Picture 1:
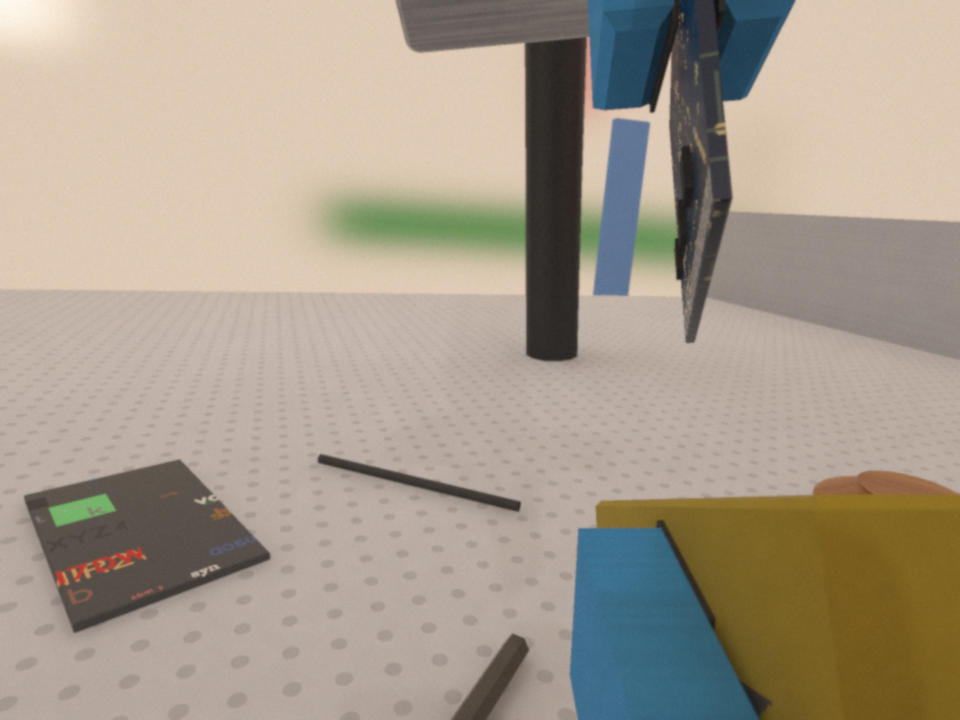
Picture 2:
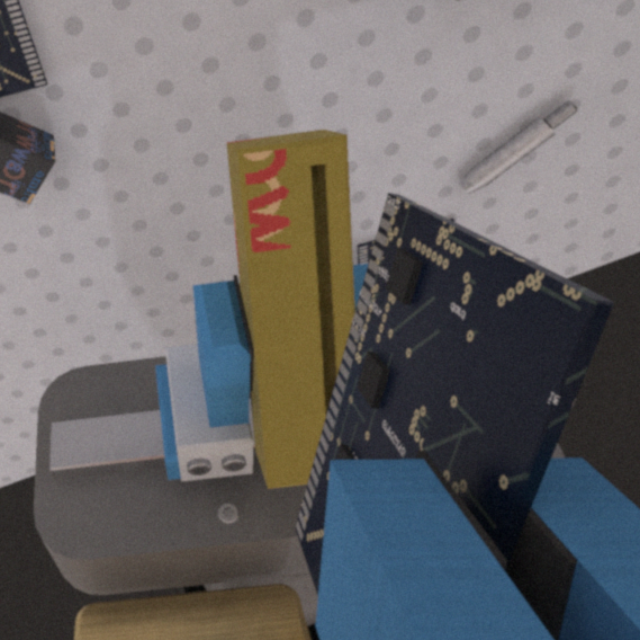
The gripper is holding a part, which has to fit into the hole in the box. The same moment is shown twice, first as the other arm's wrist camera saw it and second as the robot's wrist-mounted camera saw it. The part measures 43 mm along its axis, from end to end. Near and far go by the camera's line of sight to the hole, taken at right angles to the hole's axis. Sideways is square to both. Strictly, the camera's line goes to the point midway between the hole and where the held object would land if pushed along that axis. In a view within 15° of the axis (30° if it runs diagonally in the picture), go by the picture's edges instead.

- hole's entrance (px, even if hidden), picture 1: (761, 499)
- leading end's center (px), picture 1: (701, 296)
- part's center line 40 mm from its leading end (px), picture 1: (679, 33)
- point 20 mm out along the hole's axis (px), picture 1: (743, 338)
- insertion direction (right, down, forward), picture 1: [0.00, 0.97, -0.24]
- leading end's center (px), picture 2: (342, 375)
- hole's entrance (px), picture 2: (326, 315)
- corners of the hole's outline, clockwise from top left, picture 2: (311, 165), (325, 164), (340, 447), (328, 449)
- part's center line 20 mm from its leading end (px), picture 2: (391, 450)
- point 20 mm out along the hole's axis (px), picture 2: (361, 358)
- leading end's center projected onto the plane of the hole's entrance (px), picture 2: (301, 316)
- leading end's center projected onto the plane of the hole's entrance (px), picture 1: (720, 499)
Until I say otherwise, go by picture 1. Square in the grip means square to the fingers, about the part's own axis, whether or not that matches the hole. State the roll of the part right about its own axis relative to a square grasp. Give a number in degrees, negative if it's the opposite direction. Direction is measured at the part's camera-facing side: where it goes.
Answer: -10
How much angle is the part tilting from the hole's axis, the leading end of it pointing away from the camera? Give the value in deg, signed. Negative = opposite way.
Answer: +2
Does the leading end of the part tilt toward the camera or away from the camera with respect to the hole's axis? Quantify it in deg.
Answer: away, 2°
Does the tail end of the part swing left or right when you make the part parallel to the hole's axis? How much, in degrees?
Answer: left, 1°
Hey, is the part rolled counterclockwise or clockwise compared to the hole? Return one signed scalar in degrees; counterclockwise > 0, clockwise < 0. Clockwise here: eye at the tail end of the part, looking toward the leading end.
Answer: -17
